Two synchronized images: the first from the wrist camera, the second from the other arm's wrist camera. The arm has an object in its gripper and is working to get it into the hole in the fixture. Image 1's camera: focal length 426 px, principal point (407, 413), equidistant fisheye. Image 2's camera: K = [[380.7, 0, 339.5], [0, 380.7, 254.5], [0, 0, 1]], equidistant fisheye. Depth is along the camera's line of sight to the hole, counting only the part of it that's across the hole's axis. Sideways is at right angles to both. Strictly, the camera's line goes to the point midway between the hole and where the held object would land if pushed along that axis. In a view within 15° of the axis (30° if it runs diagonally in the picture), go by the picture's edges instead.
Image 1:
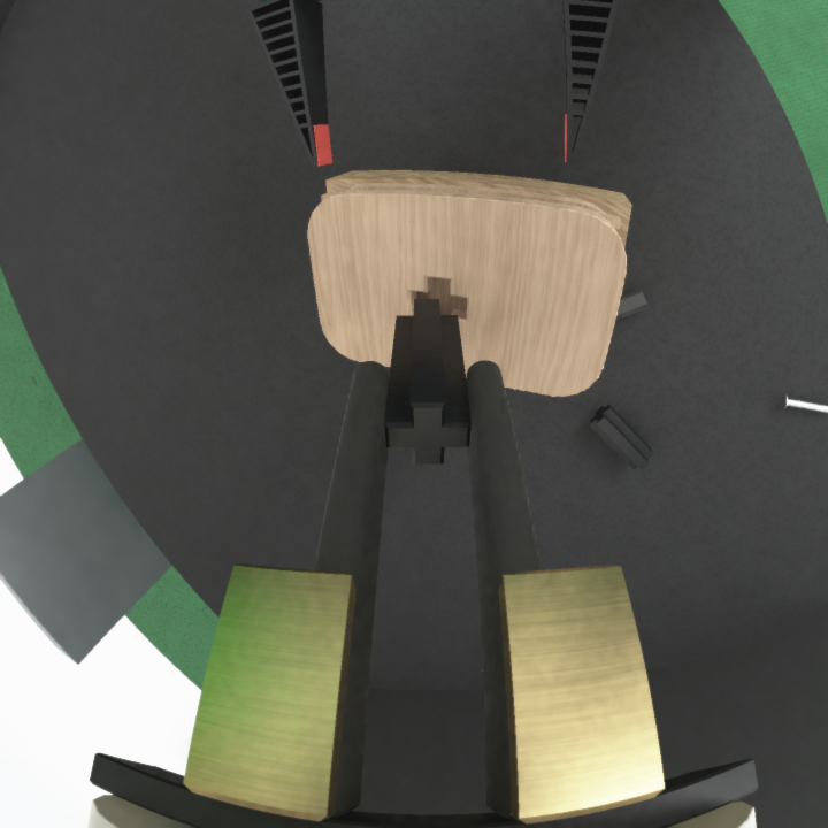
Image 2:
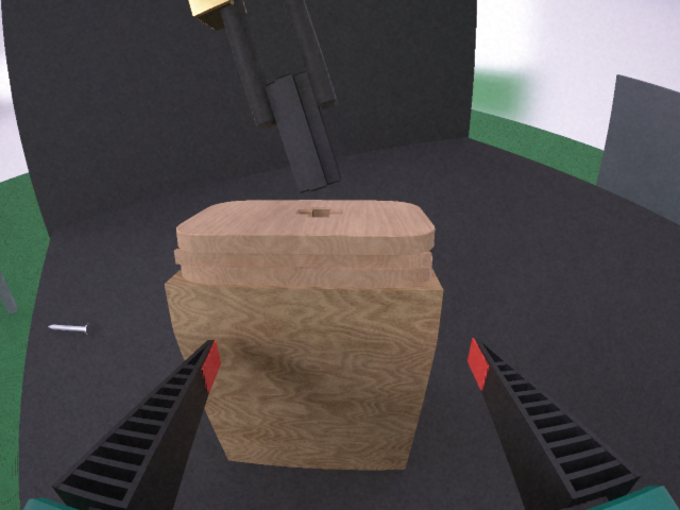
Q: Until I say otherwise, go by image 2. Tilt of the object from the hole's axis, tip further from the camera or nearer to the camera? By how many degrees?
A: 2 degrees nearer

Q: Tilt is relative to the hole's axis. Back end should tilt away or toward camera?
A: toward

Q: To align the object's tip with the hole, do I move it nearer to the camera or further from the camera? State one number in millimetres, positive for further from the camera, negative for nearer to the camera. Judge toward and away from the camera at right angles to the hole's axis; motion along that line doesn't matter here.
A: -2

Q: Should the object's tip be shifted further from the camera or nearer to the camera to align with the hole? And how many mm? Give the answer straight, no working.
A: 2 mm nearer

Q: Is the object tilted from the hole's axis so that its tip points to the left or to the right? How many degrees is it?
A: 17 degrees right

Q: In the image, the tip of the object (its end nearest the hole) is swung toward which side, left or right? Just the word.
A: right

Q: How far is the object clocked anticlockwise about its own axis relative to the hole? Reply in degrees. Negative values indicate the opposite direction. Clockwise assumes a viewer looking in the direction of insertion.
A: 0

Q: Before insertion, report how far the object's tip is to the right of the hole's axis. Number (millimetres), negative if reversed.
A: +1
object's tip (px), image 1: (427, 324)
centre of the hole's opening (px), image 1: (437, 305)
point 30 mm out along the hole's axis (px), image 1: (411, 347)
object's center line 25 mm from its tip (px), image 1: (427, 366)
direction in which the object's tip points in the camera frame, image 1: [0.03, -0.66, 0.75]
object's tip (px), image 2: (321, 186)
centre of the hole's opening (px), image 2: (320, 211)
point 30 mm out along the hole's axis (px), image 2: (319, 148)
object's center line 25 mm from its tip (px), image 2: (305, 136)
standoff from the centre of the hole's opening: 12 mm
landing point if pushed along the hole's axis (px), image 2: (321, 211)
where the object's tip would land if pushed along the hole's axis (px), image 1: (436, 309)
